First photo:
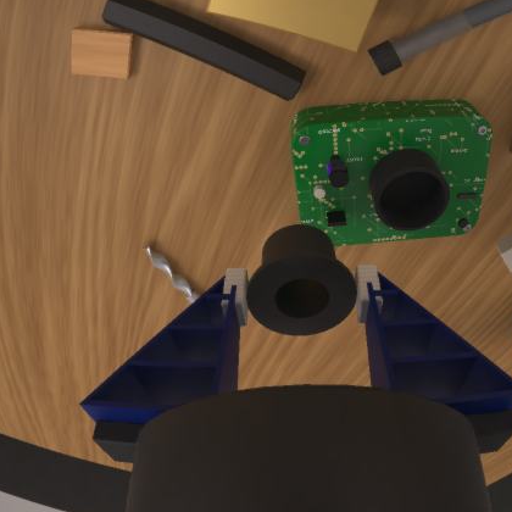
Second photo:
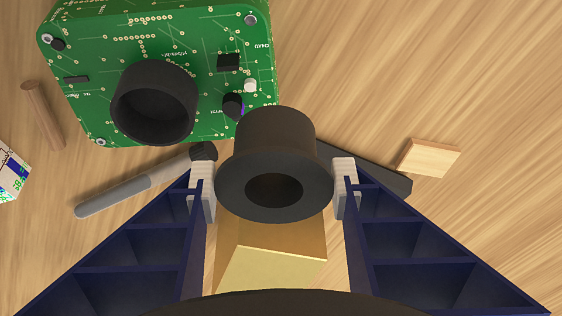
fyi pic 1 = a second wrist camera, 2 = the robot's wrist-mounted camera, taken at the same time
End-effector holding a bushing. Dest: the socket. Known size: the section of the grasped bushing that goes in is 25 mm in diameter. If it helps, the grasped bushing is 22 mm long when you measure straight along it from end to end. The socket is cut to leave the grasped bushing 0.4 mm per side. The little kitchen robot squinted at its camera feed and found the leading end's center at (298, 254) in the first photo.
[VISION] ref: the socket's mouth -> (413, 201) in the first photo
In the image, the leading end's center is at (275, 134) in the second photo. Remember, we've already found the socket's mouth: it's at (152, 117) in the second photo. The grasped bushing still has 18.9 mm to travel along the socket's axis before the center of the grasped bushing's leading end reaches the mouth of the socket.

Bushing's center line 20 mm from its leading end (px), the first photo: (301, 294)
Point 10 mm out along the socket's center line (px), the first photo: (419, 216)
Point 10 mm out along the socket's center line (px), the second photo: (147, 137)
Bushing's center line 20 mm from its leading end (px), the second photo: (274, 185)
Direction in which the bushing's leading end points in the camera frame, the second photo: [0.01, -0.76, 0.65]
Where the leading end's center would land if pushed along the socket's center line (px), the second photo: (275, 97)
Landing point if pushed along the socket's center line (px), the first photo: (297, 221)

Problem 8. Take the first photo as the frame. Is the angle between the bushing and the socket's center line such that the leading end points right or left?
Left

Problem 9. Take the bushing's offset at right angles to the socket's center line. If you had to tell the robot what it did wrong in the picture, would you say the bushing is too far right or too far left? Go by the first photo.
I'd say it's too far left.

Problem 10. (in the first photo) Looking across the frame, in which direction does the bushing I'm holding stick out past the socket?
To the left.

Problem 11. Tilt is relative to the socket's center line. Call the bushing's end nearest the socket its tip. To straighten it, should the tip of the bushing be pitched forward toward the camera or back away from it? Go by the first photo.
The tip should be pitched forward toward the camera.

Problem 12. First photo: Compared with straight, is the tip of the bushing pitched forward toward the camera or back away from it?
The tip is pitched back away from the camera.

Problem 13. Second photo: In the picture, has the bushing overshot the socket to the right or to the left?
It has overshot to the right.

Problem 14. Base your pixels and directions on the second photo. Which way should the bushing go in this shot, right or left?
It should go left.
